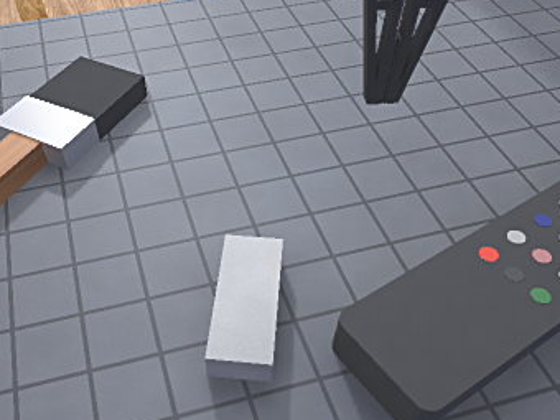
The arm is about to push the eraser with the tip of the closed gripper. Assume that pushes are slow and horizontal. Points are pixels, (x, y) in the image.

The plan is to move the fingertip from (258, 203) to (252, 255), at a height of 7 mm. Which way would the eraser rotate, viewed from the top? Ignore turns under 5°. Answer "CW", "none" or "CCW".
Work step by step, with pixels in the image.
In the image, it goes mostly down.
The center of mass is at (246, 304).
The push's line passes through the center of mass.
Pushing down, through the center of mass, slides it with almost no turn.
Answer: none
